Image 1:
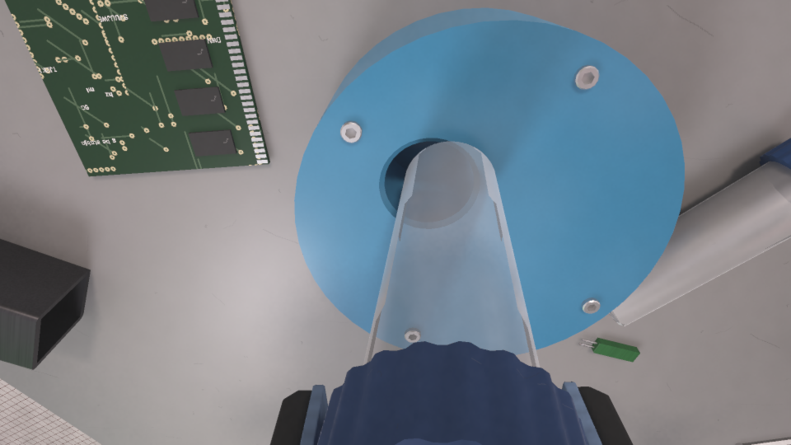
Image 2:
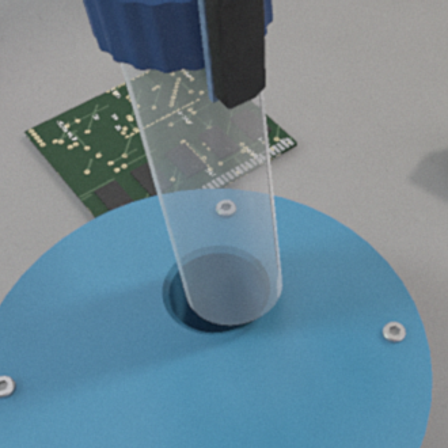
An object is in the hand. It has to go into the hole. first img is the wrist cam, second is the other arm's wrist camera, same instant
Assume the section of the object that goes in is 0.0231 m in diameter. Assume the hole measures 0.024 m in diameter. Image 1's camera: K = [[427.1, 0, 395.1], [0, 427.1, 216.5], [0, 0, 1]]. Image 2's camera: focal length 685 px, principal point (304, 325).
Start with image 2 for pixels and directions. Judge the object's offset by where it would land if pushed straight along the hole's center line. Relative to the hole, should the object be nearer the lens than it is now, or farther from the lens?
Farther
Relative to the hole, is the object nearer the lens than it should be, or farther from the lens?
Nearer
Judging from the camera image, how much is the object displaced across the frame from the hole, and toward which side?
4.4 mm toward the right
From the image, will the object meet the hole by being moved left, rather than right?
Yes
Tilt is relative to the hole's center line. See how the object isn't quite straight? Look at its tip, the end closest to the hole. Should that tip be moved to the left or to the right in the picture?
Left
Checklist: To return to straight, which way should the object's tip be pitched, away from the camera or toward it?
The tip should be pitched 5° away from the camera.
